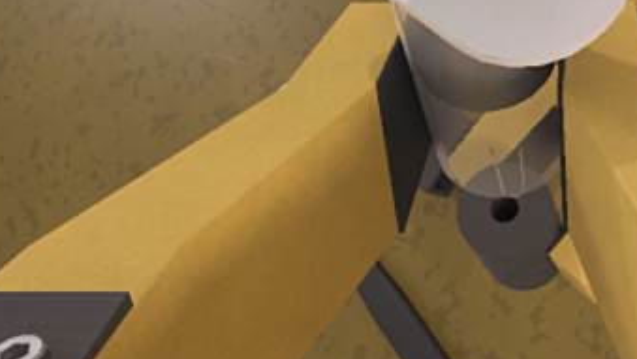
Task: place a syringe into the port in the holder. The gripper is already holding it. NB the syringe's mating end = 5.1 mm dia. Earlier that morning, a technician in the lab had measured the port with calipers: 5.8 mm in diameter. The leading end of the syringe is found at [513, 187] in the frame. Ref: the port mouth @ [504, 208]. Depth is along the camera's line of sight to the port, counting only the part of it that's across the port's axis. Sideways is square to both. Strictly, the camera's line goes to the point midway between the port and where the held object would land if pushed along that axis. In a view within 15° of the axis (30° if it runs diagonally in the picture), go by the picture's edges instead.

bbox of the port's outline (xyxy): [490, 194, 519, 222]
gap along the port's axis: 0.016 m
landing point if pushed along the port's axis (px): [525, 213]
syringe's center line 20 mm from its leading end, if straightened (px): [494, 147]
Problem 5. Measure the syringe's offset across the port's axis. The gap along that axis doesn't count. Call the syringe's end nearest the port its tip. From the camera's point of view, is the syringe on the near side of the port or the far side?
The near side.
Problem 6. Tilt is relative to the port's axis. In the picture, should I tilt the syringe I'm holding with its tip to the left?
No
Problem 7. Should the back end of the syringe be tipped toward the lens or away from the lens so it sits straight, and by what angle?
Toward the lens, 8.3°
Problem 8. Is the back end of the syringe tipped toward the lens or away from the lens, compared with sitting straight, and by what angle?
Away from the lens, 8.3°
